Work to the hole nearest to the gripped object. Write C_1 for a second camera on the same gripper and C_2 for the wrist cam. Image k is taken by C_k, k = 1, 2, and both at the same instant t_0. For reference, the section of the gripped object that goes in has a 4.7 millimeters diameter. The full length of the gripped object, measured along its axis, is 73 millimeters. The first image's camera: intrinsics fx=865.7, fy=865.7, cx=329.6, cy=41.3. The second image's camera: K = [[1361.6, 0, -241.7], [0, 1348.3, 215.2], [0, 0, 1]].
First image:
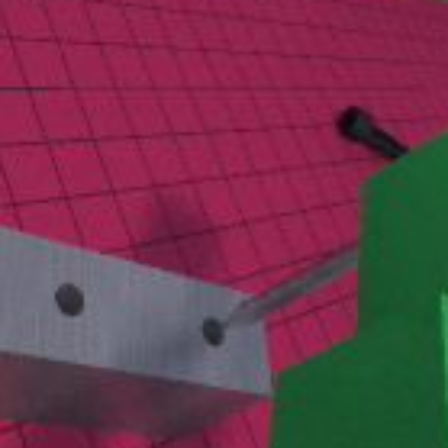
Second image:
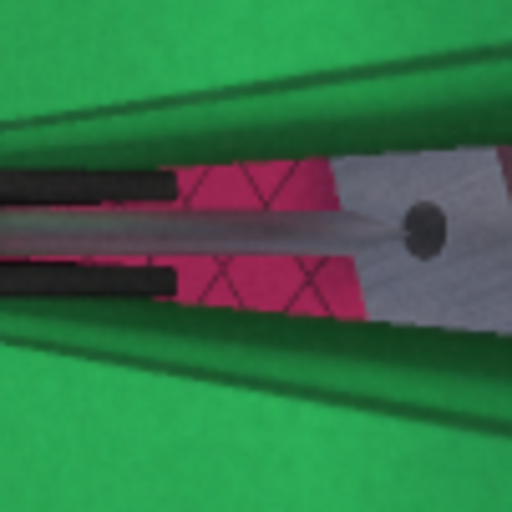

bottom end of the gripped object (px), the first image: (220, 328)
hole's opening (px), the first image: (213, 331)
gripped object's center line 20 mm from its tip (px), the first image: (289, 290)
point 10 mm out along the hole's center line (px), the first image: (247, 313)
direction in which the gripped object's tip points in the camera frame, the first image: [-0.73, 0.52, 0.44]
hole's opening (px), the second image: (424, 230)
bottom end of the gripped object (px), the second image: (407, 233)
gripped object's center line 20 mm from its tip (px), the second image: (240, 232)
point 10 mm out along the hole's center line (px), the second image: (343, 229)
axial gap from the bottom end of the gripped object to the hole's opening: 3 mm
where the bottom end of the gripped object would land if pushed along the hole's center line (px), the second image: (428, 233)
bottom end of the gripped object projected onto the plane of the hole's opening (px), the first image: (211, 333)
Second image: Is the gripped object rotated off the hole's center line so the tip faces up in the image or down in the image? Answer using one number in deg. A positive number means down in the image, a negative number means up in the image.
-0.3
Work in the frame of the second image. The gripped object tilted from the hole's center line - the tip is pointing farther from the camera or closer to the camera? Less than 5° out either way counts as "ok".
ok
